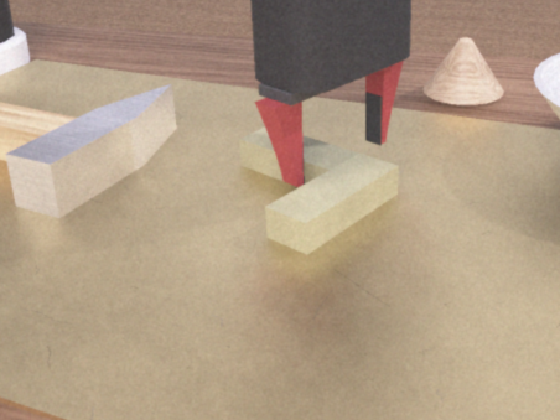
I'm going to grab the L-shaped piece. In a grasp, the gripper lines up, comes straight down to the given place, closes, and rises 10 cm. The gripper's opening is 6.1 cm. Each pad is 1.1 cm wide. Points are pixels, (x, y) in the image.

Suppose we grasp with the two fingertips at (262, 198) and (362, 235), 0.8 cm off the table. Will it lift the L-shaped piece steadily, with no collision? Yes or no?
Yes
